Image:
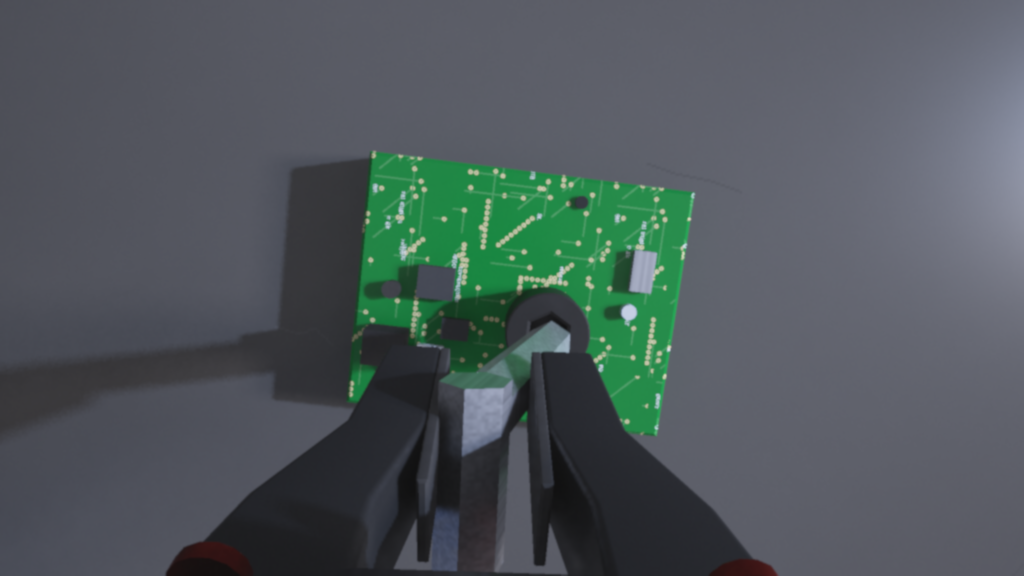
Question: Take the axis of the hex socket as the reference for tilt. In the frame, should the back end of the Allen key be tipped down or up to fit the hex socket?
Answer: down

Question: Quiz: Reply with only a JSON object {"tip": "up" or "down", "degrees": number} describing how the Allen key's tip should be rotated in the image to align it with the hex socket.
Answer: {"tip": "up", "degrees": 2.0}

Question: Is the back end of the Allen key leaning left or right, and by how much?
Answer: Left, 14.8°

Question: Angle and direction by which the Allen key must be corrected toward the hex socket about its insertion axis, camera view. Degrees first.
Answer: 4.3° clockwise

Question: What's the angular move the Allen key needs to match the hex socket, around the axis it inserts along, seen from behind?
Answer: 4.3 degrees clockwise
